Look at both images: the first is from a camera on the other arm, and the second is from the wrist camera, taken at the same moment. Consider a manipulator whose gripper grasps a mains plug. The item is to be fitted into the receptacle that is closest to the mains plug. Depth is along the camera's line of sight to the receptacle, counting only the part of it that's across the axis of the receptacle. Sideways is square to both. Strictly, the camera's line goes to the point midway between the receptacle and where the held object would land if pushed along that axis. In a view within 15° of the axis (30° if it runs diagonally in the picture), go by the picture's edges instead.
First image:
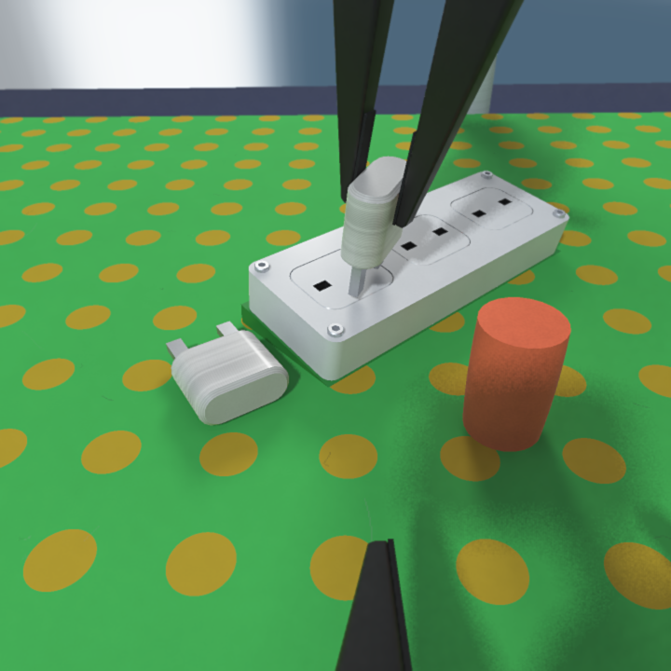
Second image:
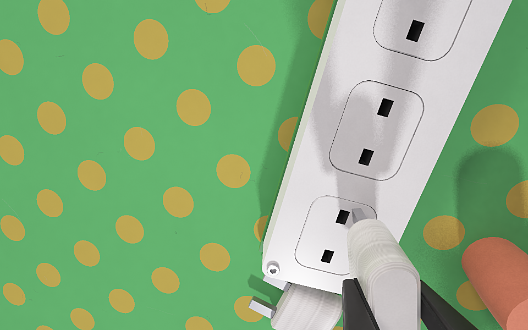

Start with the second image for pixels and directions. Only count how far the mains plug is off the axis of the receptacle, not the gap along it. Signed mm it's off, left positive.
-10 mm
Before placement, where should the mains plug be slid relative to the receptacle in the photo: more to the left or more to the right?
It should be slid more to the left.
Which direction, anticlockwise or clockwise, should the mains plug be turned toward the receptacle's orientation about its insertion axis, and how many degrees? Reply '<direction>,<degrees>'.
clockwise,24
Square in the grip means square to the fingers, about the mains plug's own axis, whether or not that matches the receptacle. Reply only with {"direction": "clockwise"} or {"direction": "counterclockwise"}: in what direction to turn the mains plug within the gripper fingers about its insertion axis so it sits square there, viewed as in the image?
{"direction": "clockwise"}
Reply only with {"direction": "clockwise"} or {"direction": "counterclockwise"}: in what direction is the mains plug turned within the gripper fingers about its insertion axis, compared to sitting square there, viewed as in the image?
{"direction": "counterclockwise"}
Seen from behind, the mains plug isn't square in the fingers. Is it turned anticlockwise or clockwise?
anticlockwise
